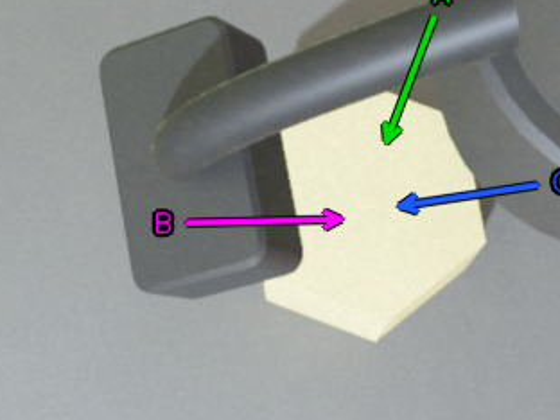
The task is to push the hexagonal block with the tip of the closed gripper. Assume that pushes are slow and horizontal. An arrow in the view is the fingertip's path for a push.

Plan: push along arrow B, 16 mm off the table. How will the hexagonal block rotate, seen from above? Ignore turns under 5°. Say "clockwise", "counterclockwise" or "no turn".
no turn
